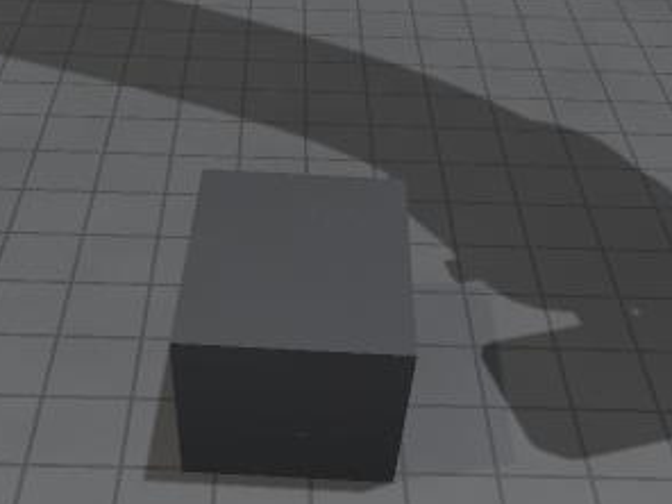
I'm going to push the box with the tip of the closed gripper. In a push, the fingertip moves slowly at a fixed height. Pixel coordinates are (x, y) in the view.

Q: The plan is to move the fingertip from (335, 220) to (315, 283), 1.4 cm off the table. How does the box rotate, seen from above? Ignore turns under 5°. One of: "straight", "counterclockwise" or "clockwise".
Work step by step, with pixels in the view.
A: In the view, it goes mostly down.
The center of mass is at (295, 322). Projected to the push's height, it's at (295, 341).
The push's line passes through the center of mass.
Pushing down, through the center of mass, slides it with almost no turn.
Answer: straight
